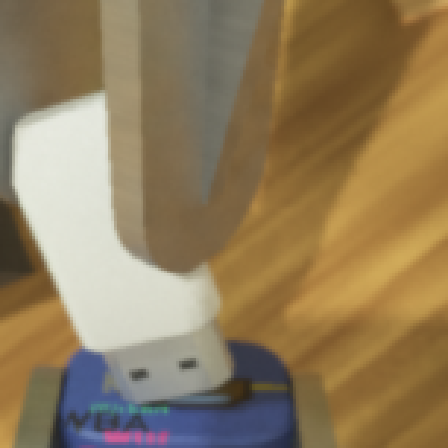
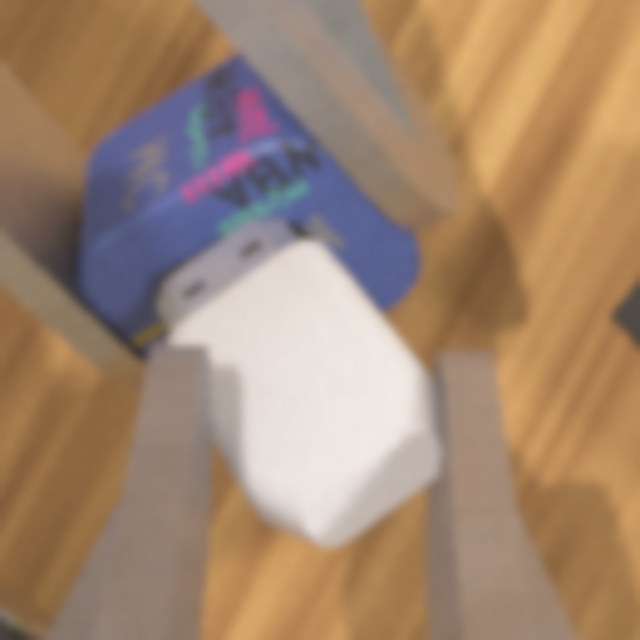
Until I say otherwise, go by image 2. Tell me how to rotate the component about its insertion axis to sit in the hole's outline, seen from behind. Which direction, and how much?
Counterclockwise, 8 degrees

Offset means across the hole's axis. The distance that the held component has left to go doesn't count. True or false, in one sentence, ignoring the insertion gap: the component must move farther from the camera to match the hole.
True, it must move farther from the camera.

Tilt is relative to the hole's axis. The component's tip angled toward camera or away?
away

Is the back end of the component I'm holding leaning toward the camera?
Yes.

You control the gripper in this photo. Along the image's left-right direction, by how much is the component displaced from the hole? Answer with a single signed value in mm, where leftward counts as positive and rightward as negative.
+0.9 mm

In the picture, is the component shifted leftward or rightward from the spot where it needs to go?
It's shifted leftward.

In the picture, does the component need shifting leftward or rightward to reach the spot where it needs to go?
It needs shifting rightward.

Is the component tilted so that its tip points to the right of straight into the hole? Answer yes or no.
no

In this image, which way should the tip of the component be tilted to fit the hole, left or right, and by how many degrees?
Right, 17 degrees

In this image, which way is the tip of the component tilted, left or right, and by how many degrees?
Left, 17 degrees
